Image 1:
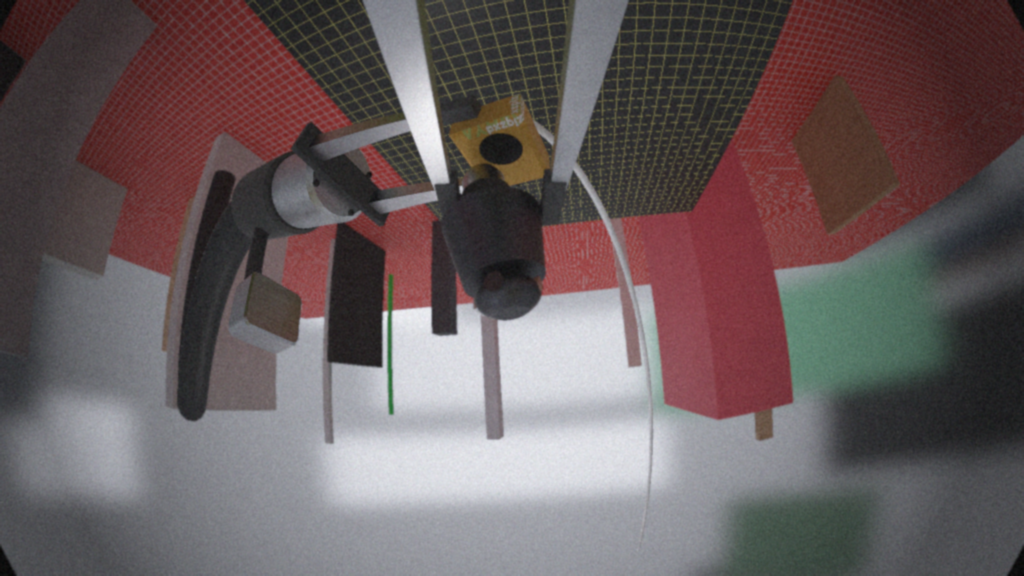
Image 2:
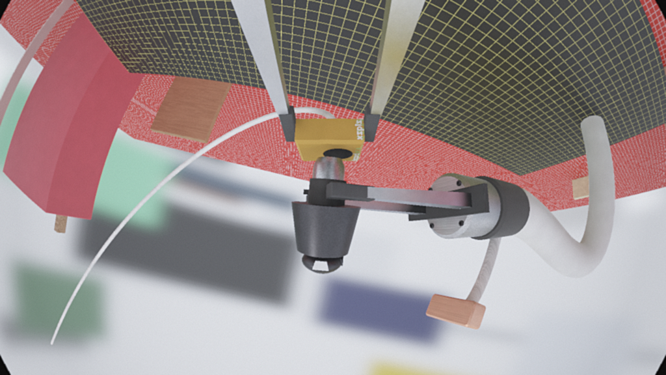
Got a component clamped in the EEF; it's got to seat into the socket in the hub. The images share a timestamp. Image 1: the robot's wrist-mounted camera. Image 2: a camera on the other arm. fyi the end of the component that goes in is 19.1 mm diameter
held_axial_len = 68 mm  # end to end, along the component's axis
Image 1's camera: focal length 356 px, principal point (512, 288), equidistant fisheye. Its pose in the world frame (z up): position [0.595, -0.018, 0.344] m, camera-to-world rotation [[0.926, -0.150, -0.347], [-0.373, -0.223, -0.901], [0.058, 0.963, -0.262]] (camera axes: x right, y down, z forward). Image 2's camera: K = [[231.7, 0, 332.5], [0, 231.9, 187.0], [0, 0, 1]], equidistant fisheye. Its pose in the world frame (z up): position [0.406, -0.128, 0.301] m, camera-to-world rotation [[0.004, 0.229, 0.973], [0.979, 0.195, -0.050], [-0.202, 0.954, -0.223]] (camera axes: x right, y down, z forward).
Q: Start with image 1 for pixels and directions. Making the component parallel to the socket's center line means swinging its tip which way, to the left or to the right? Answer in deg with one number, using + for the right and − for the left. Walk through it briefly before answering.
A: Tip at (481, 174)
50 mm back along its center line: (502, 269)
If it were straight, that would be at (473, 272)
The difference has a component of 28.9 px to the right
At about 2.67 px/mm, that's 28.9 / 2.67 = 10.8 mm
Its back end leans asin(10.8 / 50) = 12° that way, so its tip points to the left
Answer: +12
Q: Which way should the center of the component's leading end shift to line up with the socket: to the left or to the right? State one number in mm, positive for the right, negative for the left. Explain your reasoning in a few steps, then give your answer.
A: Tip at (481, 174), socket at (500, 149)
Gap along the axis ≈ 7.4 mm
Pushed straight in, it lands at (482, 163)
Its miss has a component of 17.0 px to the left
Scale that way ≈ 2.2 px/mm
Offset = 17.0 / 2.2 = 7.7 mm
Answer: +7.7
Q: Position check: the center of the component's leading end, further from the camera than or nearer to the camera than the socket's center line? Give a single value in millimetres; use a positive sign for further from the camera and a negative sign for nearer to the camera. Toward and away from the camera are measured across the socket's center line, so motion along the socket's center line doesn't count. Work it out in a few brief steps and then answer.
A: Image 1: tip at (481, 174), socket at (500, 149)
Image 2: tip at (329, 158), socket at (337, 154)
Let g be the gap along the axis, d the offset away from image 1's camera, and s the offset to the right in image 1
s ≈ -7.7 mm
In image 1 it looks 12.0 mm out along the axis: 0.67 g + 0.74 d + 0.03 s = 12.0
In image 2 it looks 2.7 mm out along the axis: 0.93 g - 0.18 d + 0.32 s = 2.7
Solving: g = 7.4 mm, d = 9.8 mm
Answer: +9.8
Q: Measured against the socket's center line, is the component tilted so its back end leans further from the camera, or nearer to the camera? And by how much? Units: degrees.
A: 2 degrees nearer
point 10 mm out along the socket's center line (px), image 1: (500, 165)
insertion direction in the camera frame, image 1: [0.02, -0.90, 0.44]
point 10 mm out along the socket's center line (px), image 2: (338, 168)
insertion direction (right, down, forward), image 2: [0.00, -0.97, 0.23]
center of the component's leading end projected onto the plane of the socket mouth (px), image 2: (329, 147)
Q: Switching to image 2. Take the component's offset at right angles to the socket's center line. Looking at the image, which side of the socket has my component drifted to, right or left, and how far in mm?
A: Left, 5.0 mm
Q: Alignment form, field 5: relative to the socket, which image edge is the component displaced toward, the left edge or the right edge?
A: Left edge
